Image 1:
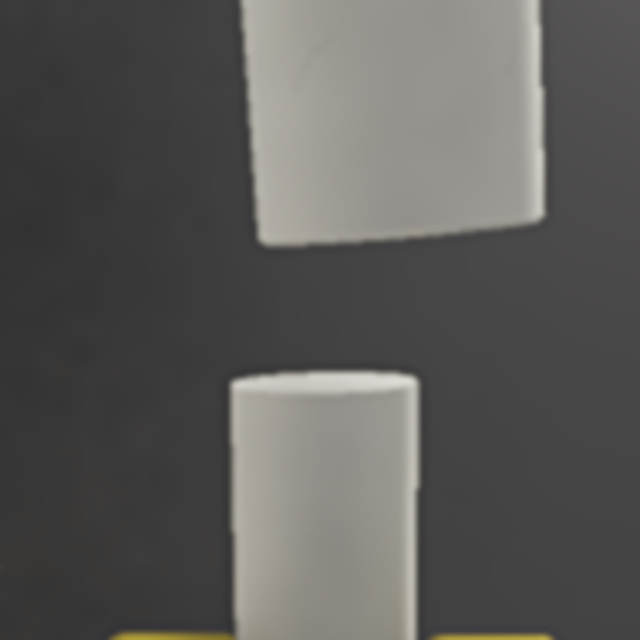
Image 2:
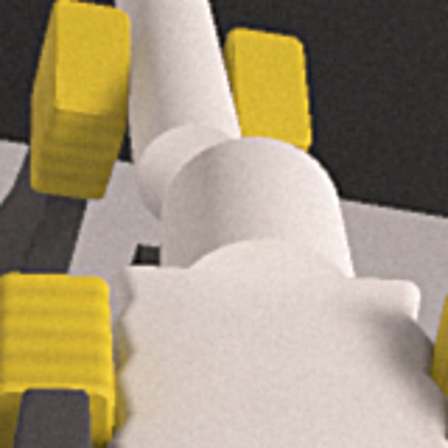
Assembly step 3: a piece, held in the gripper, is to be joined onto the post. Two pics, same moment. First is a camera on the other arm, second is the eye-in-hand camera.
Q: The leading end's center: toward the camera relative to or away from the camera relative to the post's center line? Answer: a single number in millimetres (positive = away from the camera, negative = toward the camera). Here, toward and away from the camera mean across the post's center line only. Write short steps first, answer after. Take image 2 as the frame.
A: Image 2: leading end at (249, 219), post at (192, 177)
Image 1: leading end at (400, 231), post at (323, 382)
Let g be the gap along the axis, d the offset away from image 2's camera, and s the offset to the right in image 2
s ≈ 5.0 mm
In image 2 it looks 5.4 mm out along the axis: 0.42 g + 0.91 d - 0.03 s = 5.4
In image 1 it looks 9.7 mm out along the axis: 1.0 g - 0.08 d + 0.05 s = 9.7
Solving: g = 9.6 mm, d = 1.7 mm
Final answer: 1.7

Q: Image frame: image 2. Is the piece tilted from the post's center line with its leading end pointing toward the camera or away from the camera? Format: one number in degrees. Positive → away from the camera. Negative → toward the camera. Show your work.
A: Leading end at (249, 219)
30 mm back along its center line: (265, 365)
If it were straight, that would be at (284, 367)
The difference has a component of 6.1 px toward the camera
At about 9.5 px/mm, that's 6.1 / 9.5 = 0.6 mm
Its back end leans asin(0.6 / 30) = 1° that way, so its leading end points away from the camera
Final answer: 1

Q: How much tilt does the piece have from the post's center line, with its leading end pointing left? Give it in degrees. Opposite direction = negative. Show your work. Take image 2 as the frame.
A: Leading end at (249, 219)
30 mm back along its center line: (265, 365)
If it were straight, that would be at (284, 367)
The difference has a component of 18.4 px left
At about 11.22 px/mm, that's 18.4 / 11.22 = 1.6 mm
Its back end leans asin(1.6 / 30) = 3° that way, so its leading end points right
Final answer: -3

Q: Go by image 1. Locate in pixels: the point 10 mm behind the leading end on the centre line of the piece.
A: (392, 69)

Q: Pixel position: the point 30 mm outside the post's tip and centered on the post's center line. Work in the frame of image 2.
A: (216, 312)

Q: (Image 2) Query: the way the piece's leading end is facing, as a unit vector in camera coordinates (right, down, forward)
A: [0.01, -0.55, 0.84]

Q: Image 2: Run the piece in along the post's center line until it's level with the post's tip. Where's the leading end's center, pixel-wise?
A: (240, 181)

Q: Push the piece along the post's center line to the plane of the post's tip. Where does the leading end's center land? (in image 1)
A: (399, 379)
